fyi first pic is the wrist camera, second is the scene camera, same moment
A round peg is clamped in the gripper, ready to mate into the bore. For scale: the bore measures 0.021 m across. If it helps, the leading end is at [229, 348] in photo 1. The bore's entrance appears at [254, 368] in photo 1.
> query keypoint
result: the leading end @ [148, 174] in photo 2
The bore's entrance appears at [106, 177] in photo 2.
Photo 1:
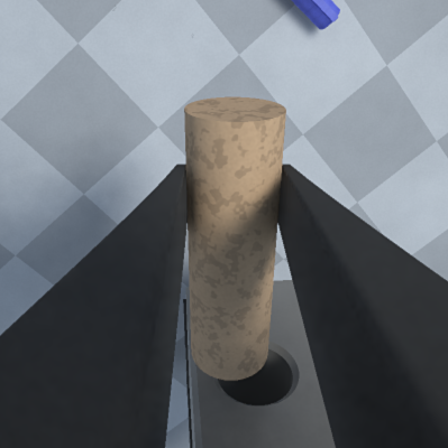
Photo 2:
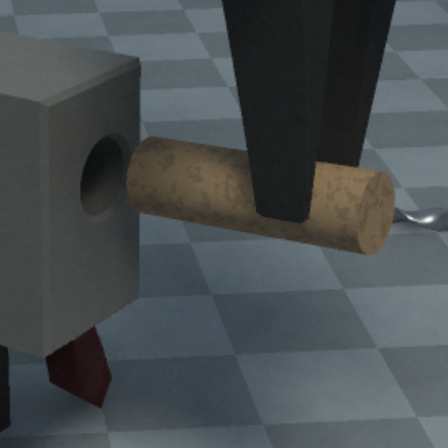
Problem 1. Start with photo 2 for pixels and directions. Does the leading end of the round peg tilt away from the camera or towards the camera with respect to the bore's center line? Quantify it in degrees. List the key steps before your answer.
If it were straight, the round peg would be seen about 60° from end-on
It's seen about 58° from end-on
Its back end leans 60 - 58 = 2° towards the camera, so its leading end points away from the camera
So: away, 2 degrees

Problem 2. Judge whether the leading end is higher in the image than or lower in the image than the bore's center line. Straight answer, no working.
higher

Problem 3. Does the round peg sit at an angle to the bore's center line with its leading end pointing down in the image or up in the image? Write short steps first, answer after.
Leading end at [148, 174]
50 mm back along its center line: [319, 203]
If it were straight, that would be at [319, 214]
The difference has a component of 10.5 px up in the image
At about 4.06 px/mm, that's 10.5 / 4.06 = 2.6 mm
Its back end leans asin(2.6 / 50) = 3° that way, so its leading end points down in the image
So: down

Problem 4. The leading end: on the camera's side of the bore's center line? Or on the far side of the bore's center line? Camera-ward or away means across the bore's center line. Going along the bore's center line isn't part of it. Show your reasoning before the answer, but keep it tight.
Photo 2: leading end at [148, 174], bore at [106, 177]
Photo 1: leading end at [229, 348], bore at [254, 368]
Let g be the gap along the axis, d the offset away from photo 2's camera, and s the offset downward in photo 2
s ≈ -3.3 mm
In photo 2 it looks 10.4 mm out along the axis: 0.85 g + 0.52 d = 10.4
In photo 1 it looks -6.9 mm across the axis (right is positive): -0.98 d + 0.2 s = -6.9
Solving: g = 8.3 mm, d = 6.4 mm
So: far side

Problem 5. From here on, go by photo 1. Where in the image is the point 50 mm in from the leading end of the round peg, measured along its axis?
[233, 176]

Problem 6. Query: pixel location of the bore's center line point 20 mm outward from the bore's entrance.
[257, 309]

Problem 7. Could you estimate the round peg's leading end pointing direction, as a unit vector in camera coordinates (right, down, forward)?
[0.00, 0.91, 0.41]

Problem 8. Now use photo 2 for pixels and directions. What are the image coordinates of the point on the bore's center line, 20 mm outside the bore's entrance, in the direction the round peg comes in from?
[171, 193]

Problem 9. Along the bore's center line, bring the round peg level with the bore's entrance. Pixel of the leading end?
[121, 168]

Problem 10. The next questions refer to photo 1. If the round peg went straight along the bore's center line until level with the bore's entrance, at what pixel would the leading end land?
[229, 371]

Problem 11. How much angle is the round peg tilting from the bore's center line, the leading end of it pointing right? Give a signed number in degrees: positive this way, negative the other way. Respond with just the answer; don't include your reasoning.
-1

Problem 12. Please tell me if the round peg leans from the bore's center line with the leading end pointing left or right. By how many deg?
left, 1 degree
